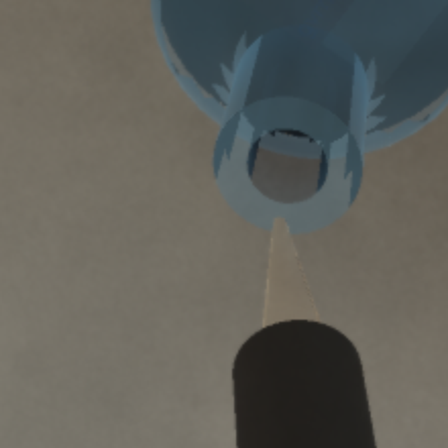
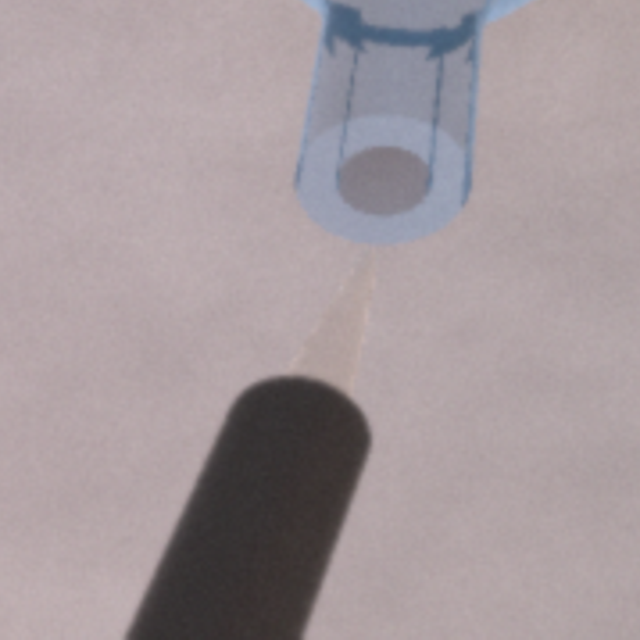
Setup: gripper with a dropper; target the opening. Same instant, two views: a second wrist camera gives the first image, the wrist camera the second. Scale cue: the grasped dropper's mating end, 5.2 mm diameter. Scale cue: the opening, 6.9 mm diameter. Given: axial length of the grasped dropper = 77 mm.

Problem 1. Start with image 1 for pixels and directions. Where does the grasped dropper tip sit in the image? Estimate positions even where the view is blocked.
(279, 222)
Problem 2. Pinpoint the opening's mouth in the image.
(287, 166)
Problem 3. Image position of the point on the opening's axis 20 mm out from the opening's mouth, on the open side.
(266, 285)
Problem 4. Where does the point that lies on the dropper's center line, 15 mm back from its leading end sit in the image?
(294, 347)
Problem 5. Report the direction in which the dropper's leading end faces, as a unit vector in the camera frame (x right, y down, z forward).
[0.01, -0.39, 0.92]
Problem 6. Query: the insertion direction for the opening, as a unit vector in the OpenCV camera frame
[0.17, -0.25, 0.95]
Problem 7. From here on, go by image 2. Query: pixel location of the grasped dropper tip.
(372, 253)
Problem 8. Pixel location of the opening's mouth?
(384, 181)
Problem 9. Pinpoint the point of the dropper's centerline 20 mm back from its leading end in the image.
(286, 463)
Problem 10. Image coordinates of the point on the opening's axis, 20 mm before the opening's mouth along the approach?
(357, 400)
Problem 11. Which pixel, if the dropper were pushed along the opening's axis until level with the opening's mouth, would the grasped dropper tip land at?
(382, 170)
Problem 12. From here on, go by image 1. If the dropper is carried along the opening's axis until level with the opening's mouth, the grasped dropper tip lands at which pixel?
(287, 177)
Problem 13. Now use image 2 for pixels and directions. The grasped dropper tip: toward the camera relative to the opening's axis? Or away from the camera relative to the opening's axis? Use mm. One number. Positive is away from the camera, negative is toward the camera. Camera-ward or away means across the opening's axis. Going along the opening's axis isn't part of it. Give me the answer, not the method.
-1
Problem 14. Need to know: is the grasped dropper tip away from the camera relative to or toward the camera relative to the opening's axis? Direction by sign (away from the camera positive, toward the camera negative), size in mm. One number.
-1
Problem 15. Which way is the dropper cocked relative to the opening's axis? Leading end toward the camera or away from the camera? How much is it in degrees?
6 degrees away
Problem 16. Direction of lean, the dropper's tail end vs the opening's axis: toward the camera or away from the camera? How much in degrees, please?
6 degrees toward
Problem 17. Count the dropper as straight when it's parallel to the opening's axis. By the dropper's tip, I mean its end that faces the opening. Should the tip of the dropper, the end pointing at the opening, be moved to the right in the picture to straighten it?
No
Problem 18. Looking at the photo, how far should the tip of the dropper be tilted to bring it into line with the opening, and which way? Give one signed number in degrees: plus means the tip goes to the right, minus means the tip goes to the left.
-10°
